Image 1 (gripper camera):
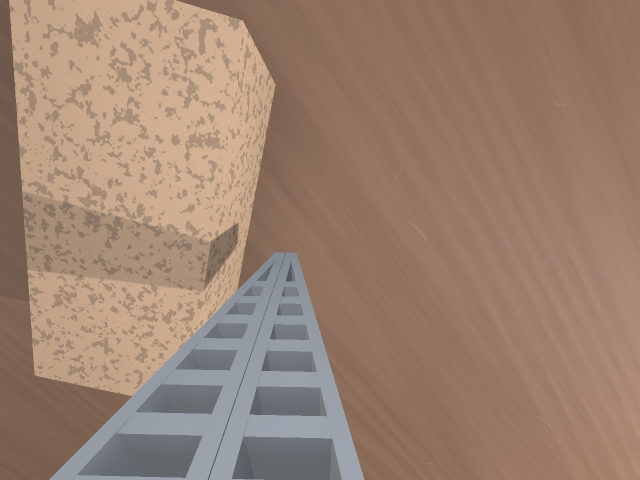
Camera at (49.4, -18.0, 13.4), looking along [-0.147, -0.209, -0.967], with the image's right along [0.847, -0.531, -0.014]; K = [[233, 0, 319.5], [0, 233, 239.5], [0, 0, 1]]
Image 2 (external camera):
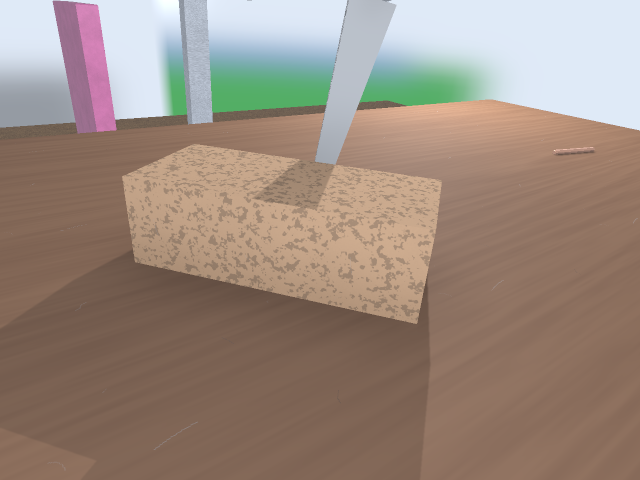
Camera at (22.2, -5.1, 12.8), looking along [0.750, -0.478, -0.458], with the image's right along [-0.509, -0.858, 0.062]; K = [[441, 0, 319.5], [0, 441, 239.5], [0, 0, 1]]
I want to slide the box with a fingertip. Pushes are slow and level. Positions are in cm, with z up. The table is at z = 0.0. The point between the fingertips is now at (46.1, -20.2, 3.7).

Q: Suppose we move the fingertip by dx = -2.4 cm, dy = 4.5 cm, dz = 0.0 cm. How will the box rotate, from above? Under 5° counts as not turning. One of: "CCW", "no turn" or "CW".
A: CCW

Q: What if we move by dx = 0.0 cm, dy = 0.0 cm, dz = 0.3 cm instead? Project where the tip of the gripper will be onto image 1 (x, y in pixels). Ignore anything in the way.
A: (285, 268)

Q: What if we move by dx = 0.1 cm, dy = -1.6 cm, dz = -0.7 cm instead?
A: (310, 285)

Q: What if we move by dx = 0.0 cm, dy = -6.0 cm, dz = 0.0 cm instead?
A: (354, 361)

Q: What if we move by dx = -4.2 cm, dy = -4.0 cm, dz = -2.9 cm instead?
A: (274, 333)

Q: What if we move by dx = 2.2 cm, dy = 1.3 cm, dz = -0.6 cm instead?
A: (313, 212)

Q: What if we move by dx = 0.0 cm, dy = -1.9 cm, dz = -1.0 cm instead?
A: (311, 288)

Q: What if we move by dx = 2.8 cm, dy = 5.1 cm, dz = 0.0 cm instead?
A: (271, 122)
